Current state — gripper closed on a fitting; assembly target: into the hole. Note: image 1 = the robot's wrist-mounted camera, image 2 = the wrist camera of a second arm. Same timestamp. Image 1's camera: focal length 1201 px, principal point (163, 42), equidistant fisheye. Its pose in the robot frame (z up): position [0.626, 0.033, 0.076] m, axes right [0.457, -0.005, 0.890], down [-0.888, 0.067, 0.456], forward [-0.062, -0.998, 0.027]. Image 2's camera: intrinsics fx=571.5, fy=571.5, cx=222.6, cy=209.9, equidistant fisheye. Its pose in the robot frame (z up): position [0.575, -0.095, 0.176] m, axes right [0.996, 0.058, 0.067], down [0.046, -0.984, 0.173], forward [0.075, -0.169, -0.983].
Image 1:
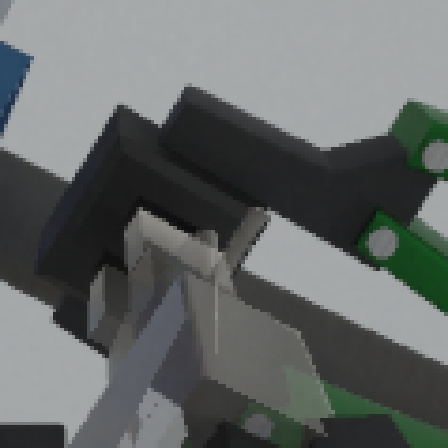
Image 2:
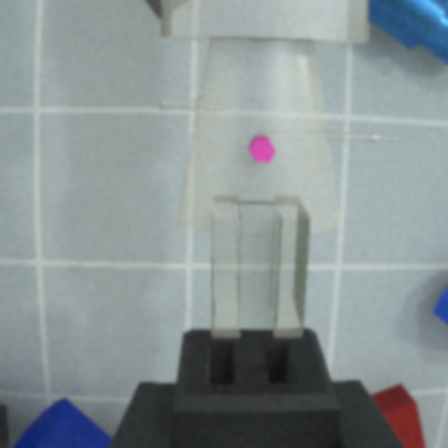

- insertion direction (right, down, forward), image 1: [-0.04, -0.16, 0.99]
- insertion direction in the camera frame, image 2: [0.00, 0.97, 0.25]
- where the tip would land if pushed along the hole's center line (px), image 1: (154, 252)
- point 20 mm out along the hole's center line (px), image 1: (161, 310)
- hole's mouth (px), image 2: (250, 361)
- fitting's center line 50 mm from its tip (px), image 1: (180, 441)
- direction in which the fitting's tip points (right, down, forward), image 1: [-0.05, -0.15, 0.99]

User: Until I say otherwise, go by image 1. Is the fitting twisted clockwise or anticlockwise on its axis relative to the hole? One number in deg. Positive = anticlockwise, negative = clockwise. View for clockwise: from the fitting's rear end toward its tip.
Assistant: 0
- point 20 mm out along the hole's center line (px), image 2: (252, 242)
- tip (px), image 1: (156, 269)
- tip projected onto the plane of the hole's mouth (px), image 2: (253, 359)

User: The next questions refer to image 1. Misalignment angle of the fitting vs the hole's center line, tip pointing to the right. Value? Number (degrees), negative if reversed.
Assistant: -1
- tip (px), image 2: (254, 319)
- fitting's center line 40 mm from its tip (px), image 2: (262, 54)

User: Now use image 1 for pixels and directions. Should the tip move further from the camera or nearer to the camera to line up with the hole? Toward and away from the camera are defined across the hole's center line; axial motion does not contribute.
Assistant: further

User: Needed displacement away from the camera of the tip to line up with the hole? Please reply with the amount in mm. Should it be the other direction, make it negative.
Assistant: +0.8
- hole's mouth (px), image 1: (156, 257)
